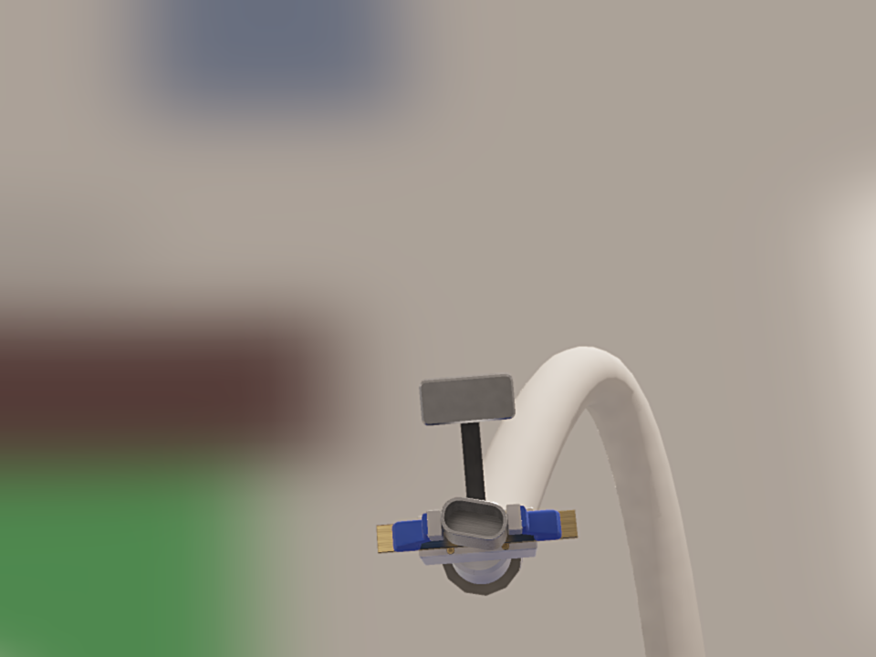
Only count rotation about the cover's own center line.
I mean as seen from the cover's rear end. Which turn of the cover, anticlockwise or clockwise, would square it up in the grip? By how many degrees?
clockwise, 14°
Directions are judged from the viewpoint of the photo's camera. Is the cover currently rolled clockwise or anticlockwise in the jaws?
clockwise
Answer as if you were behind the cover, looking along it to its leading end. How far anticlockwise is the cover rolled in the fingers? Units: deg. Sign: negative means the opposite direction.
+14
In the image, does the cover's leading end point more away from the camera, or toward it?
toward
